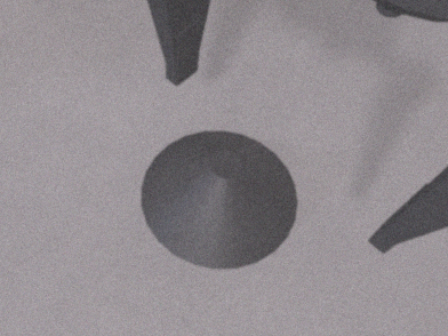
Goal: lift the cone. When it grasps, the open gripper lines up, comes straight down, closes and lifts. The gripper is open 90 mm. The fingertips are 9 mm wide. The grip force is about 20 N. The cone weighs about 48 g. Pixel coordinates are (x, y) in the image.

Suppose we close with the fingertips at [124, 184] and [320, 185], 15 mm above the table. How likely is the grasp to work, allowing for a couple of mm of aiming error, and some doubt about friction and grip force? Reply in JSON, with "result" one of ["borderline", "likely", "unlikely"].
{"result": "unlikely"}
